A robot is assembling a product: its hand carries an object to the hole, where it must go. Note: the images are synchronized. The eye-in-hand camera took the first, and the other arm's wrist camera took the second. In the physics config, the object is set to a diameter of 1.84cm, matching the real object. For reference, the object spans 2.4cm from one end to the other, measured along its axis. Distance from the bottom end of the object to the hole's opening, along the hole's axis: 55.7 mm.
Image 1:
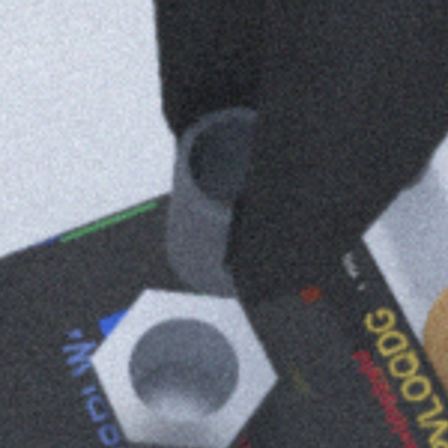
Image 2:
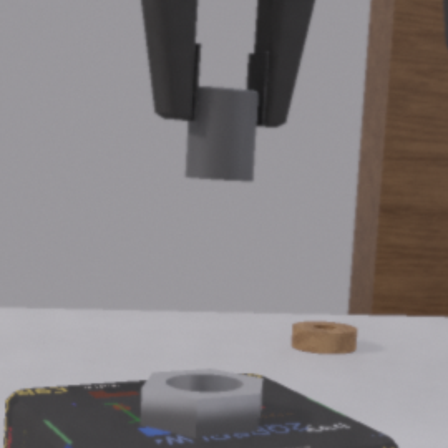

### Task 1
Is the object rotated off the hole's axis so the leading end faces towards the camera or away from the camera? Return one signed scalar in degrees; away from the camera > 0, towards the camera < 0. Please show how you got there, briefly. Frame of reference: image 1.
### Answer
Leading end at [226, 243]
20 mm back along its center line: [239, 178]
If it were straight, that would be at [237, 179]
The difference has a component of 1.2 px away from the camera
At about 6.33 px/mm, that's 1.2 / 6.33 = 0.2 mm
Its upper end leans asin(0.2 / 20) = 1° that way, so its leading end points towards the camera
=> -1
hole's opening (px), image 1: [184, 368]
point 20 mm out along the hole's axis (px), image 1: [190, 328]
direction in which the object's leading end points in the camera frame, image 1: [-0.01, 0.36, 0.93]
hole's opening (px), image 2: [204, 382]
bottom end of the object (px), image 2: [219, 179]
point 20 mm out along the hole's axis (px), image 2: [209, 310]
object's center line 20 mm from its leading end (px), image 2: [223, 105]
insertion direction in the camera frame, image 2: [-0.08, 0.99, 0.08]
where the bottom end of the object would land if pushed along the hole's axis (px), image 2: [207, 379]
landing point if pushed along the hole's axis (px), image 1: [202, 371]
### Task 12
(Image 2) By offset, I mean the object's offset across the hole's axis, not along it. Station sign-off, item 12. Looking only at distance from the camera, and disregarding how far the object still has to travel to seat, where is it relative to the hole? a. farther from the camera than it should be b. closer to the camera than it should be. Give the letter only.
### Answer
a
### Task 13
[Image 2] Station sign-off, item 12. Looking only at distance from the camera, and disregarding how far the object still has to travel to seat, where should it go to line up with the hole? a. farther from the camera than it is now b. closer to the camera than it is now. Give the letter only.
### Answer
b
